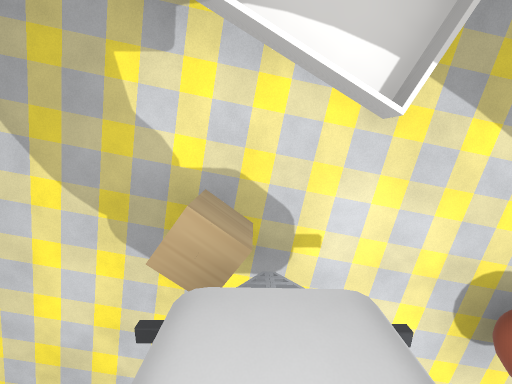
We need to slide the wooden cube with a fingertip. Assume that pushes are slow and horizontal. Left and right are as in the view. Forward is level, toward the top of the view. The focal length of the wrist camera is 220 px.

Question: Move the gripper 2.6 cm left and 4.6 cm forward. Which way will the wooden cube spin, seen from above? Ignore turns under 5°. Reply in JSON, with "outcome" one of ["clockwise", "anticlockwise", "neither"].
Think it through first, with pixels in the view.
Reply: The push goes from (268, 277) to (228, 213).
In the view, it goes mostly up.
The center of mass is at (206, 240). Projected to the push's height, it's at (209, 236).
The push's line passes right of the center of mass.
Pushing up, right of the center of mass, turns it counterclockwise.
Answer: {"outcome": "anticlockwise"}

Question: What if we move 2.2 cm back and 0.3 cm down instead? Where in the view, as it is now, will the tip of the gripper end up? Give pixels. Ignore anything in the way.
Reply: (267, 302)

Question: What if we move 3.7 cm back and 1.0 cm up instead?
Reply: (268, 334)
